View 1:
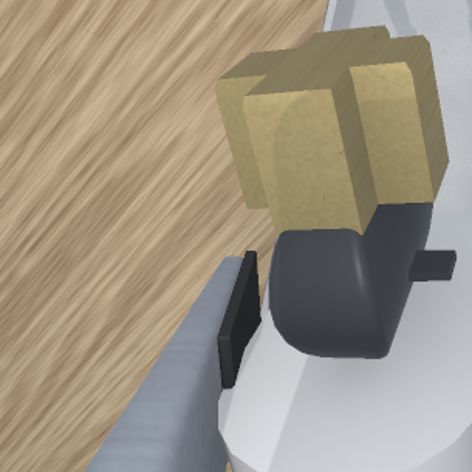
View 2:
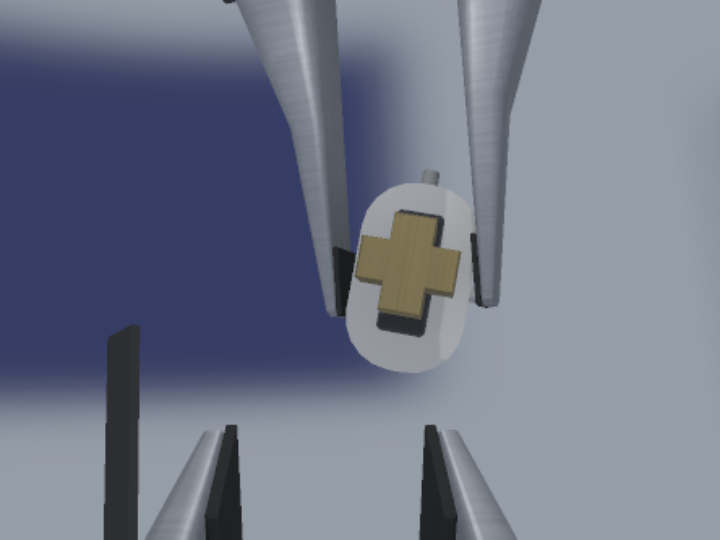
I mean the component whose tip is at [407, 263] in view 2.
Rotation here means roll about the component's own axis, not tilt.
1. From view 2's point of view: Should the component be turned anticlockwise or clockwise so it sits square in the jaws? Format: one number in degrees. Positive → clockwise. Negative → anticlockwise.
-14
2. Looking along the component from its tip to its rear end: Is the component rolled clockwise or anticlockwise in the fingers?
clockwise
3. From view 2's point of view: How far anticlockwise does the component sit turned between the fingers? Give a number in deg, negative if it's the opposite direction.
-14
